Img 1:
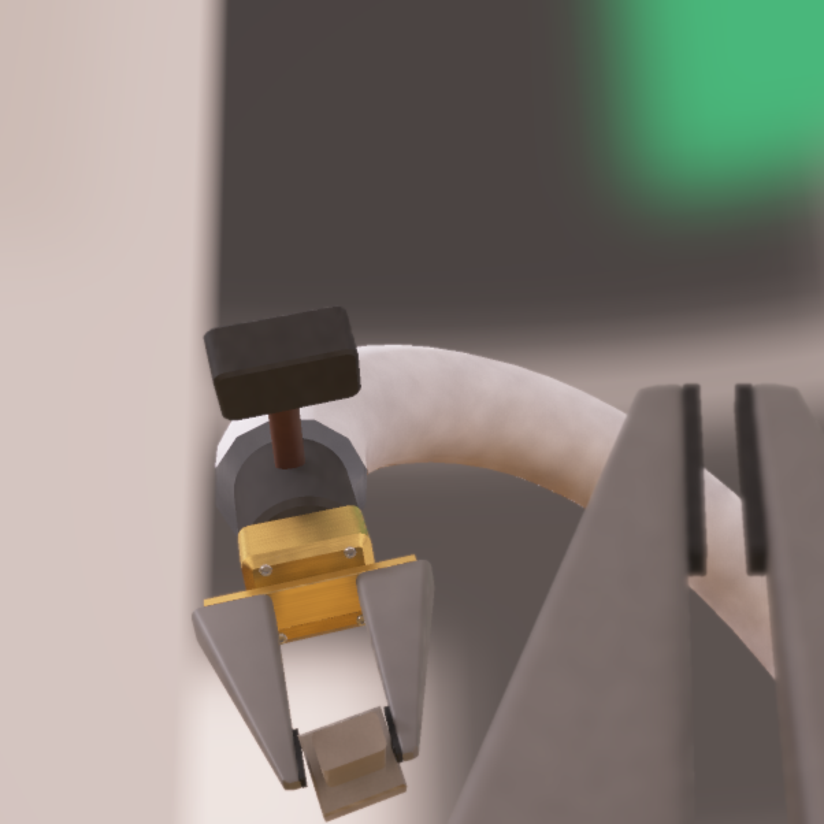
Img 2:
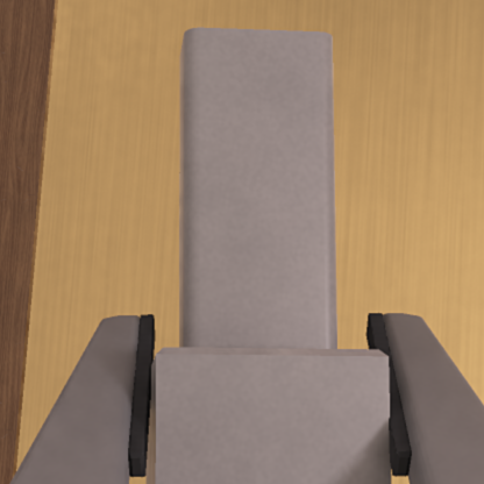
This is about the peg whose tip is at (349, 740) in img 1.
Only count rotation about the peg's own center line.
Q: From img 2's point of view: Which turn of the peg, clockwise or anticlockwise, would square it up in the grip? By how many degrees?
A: 6° anticlockwise
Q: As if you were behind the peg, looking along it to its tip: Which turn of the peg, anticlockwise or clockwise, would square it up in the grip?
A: Anticlockwise
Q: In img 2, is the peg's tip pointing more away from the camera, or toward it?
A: Away
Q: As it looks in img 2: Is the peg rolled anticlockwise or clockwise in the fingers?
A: Clockwise
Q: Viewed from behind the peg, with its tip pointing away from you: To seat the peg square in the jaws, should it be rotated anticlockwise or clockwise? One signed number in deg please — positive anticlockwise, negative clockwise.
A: +6
